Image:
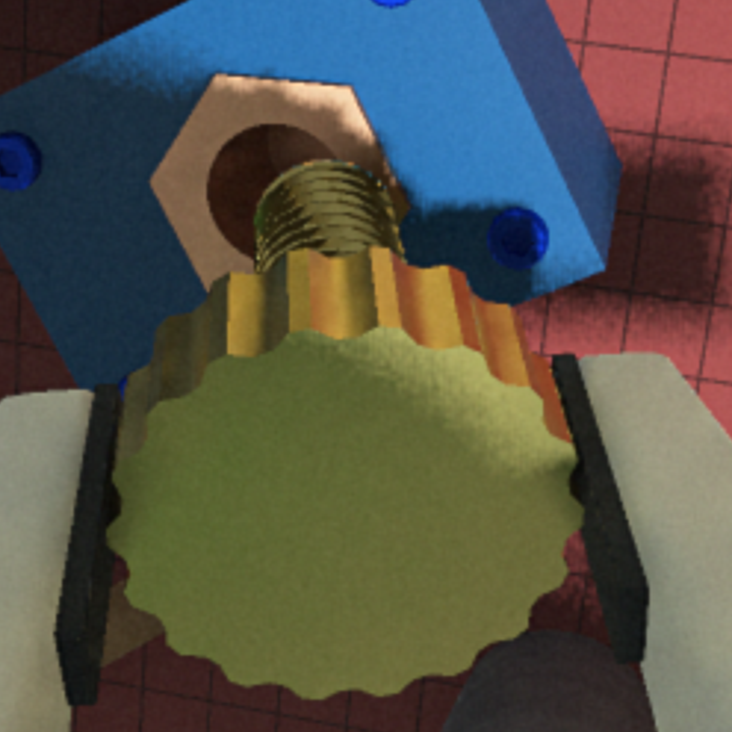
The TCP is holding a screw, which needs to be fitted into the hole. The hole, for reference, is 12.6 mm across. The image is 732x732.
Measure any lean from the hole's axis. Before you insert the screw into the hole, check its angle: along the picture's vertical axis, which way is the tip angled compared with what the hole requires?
Up
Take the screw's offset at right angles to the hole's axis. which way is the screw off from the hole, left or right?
right
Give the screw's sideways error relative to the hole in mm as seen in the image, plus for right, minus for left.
+5.4 mm
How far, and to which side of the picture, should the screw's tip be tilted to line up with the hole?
14.1° to the right
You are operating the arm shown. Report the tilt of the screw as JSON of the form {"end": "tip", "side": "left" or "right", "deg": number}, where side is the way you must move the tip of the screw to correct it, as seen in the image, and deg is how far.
{"end": "tip", "side": "right", "deg": 14.1}
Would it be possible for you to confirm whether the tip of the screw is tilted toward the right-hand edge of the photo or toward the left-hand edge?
It is tilted toward the left-hand edge.
